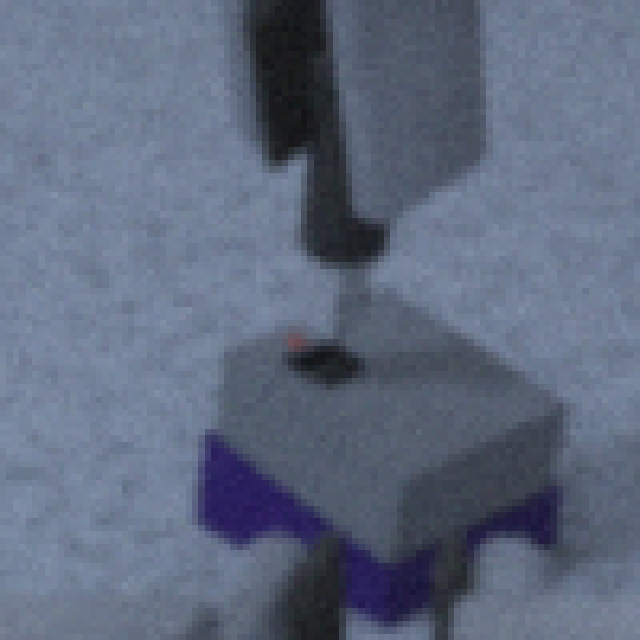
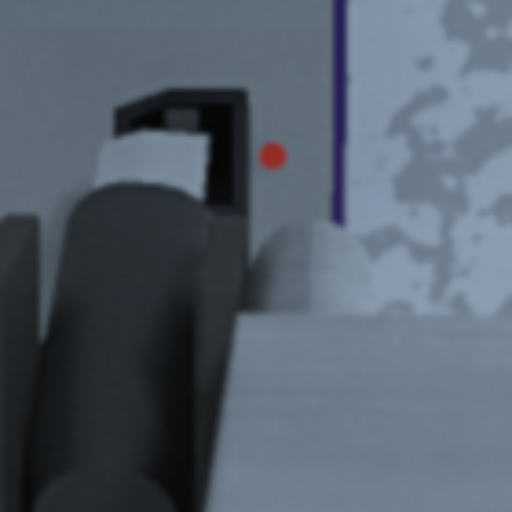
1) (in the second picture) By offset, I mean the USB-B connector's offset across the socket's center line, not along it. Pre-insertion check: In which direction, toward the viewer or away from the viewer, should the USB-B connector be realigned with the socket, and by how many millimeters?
Away from the viewer, 1.7 mm

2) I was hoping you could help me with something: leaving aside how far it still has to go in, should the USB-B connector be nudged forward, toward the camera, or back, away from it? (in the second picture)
back

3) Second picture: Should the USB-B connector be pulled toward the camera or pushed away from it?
pushed

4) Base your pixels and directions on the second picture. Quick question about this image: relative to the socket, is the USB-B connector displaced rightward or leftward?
It's displaced leftward.

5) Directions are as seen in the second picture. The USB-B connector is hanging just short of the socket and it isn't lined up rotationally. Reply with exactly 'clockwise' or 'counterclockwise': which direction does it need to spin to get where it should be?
counterclockwise

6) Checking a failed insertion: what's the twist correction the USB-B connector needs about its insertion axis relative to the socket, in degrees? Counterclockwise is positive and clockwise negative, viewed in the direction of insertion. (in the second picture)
5°
